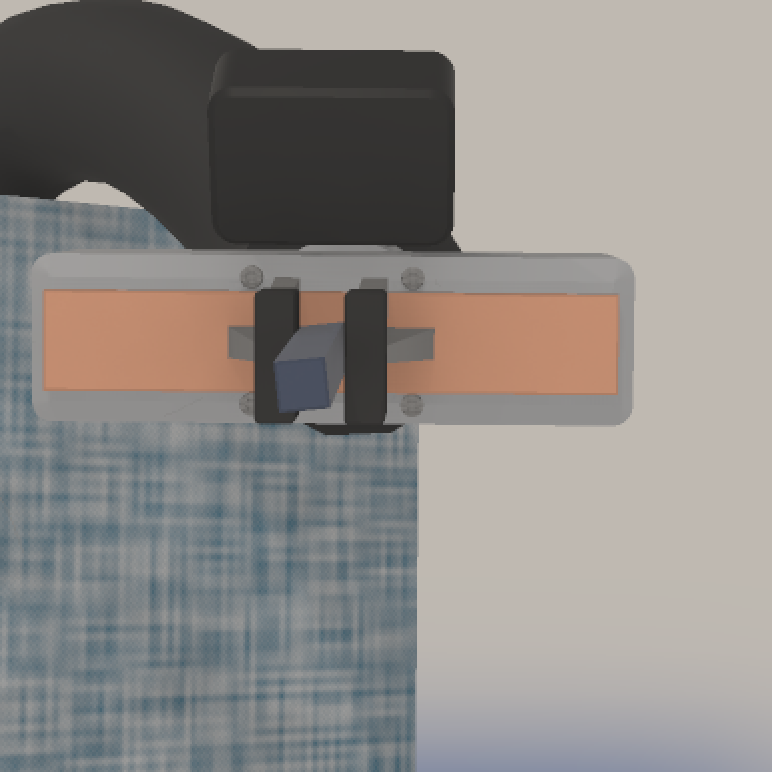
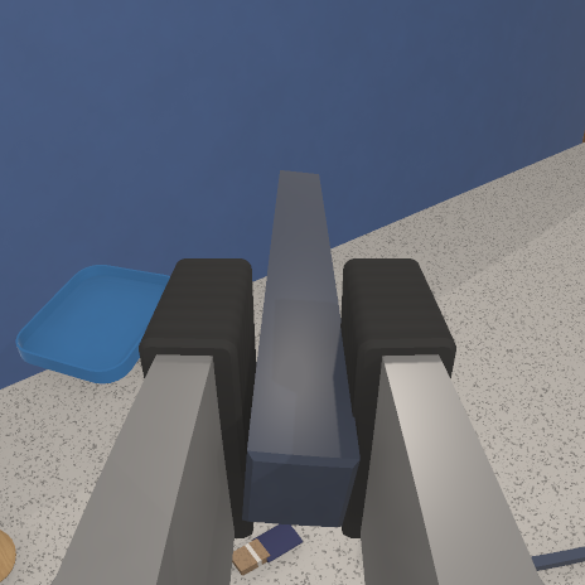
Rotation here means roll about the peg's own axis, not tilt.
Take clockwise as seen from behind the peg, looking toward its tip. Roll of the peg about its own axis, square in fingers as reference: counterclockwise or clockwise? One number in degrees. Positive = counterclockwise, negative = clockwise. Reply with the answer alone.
-6

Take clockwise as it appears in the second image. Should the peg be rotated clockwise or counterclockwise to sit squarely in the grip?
counterclockwise

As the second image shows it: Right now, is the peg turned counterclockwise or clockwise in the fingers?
clockwise
